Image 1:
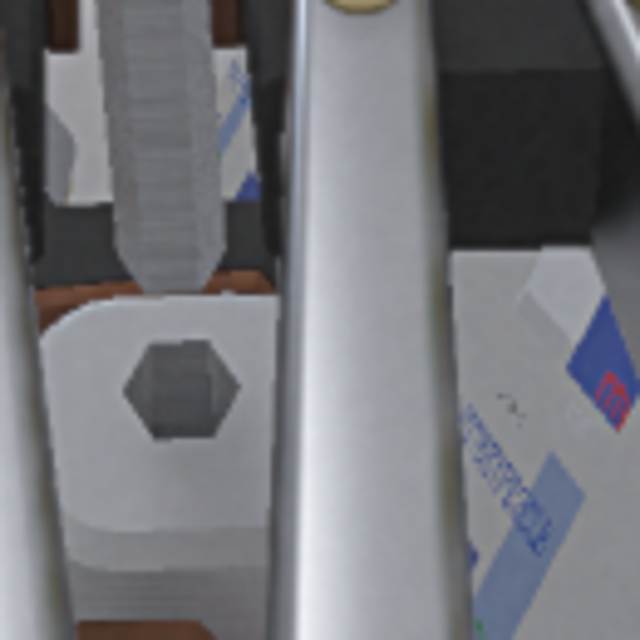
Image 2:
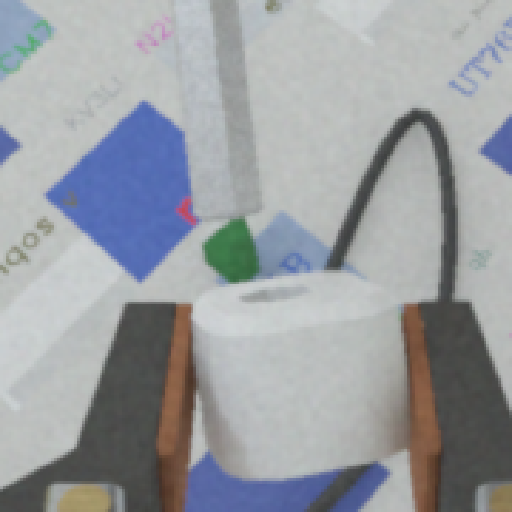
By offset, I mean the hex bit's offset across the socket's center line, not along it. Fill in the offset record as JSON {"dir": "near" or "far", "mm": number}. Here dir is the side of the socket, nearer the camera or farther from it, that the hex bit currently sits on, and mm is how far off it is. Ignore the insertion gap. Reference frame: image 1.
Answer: {"dir": "far", "mm": 4.0}
